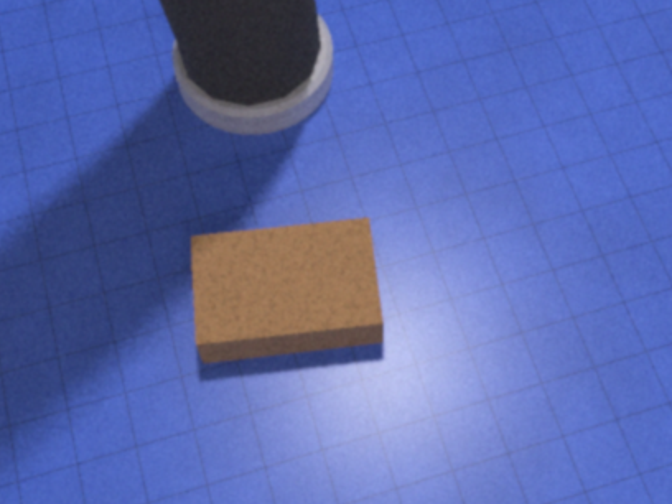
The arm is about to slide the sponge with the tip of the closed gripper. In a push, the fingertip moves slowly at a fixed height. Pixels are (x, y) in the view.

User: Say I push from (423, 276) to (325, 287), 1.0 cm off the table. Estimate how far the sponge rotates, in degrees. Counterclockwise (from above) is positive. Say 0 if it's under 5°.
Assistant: 0
